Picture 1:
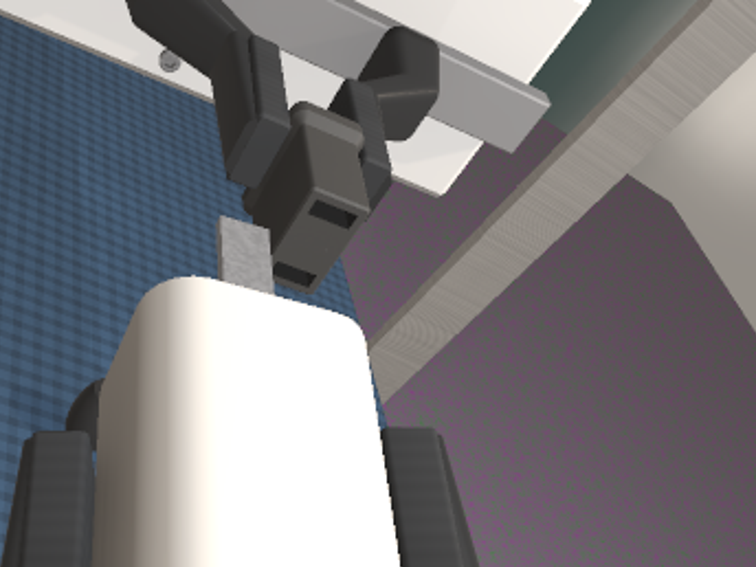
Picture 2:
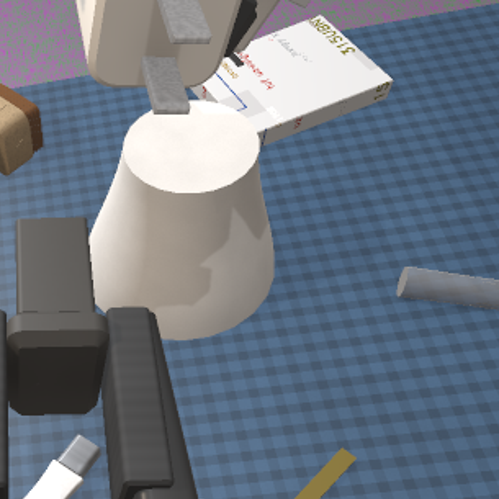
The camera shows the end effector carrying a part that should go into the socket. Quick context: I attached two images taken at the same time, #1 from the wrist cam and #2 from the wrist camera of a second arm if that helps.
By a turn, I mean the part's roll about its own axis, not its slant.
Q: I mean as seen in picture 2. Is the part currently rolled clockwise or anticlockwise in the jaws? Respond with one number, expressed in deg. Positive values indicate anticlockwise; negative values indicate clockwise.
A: 20
